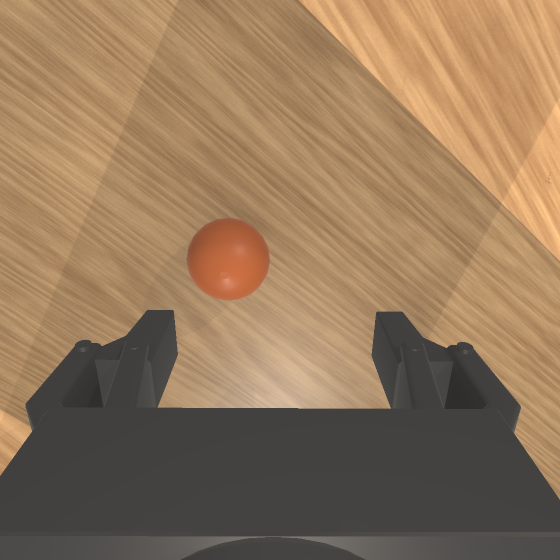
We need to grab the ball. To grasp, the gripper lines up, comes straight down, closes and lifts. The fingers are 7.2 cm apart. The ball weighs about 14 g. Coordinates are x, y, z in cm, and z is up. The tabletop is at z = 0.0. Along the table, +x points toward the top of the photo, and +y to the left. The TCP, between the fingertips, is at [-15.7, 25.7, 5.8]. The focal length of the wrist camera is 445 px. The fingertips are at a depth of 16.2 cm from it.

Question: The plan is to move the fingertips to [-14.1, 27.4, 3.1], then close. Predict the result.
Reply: It slips out of the fingers as they lift.

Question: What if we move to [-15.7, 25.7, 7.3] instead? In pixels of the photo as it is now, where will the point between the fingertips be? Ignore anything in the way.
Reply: [274, 358]

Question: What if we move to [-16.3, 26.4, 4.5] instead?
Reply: [256, 332]
